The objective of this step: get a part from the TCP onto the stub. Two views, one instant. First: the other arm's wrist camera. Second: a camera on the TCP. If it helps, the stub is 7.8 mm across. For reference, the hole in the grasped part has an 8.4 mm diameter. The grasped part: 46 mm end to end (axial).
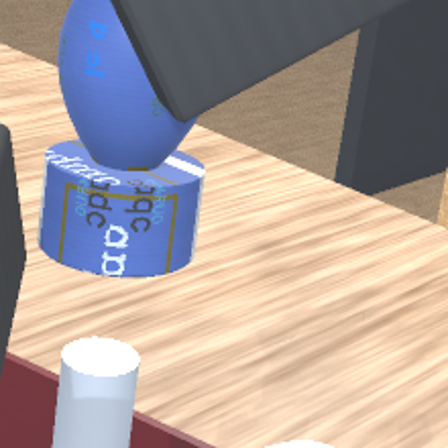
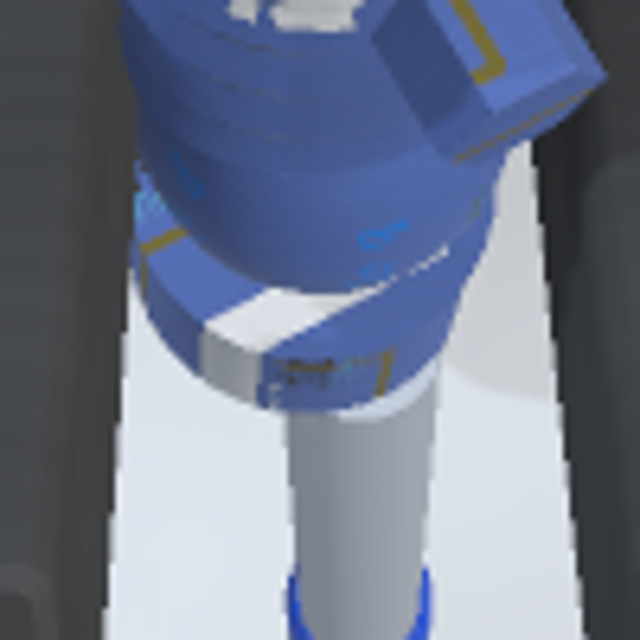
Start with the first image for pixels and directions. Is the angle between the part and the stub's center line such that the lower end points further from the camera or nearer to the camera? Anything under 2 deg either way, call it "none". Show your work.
If it were straight, the part would be seen about 66° from end-on
It's seen about 69° from end-on
Its top leans 69 - 66 = 3° further from the camera, so its lower end points nearer to the camera
=> Nearer
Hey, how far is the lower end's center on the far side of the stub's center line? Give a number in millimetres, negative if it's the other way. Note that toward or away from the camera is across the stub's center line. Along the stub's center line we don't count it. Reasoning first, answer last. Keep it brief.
The first image: lower end at [116, 248], stub at [101, 356]
The second image: lower end at [304, 243], stub at [360, 338]
Let g be the gap along the axis, d the offset away from the first image's camera, and s the offset to the right in the first image
s ≈ 0.3 mm
In the first image it looks 10.1 mm out along the axis: 0.88 g + 0.48 d = 10.1
In the second image it looks -2.4 mm across the axis (right is positive): 0.97 d - 0.26 s = -2.4
Solving: g = 12.8 mm, d = -2.4 mm
=> -2.4
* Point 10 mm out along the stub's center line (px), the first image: [111, 265]
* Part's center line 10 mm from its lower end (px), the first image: [127, 148]
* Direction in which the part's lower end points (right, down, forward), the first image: [-0.13, 0.96, 0.23]
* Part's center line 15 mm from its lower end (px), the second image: [320, 126]
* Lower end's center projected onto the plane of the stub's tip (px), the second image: [308, 330]
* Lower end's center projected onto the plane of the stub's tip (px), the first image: [102, 368]
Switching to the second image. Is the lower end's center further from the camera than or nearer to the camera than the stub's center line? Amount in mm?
0.5 mm further
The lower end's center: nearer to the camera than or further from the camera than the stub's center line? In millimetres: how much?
0.5 mm further
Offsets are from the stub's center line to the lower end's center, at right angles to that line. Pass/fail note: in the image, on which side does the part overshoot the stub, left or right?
Left
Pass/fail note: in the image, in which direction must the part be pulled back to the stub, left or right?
Right
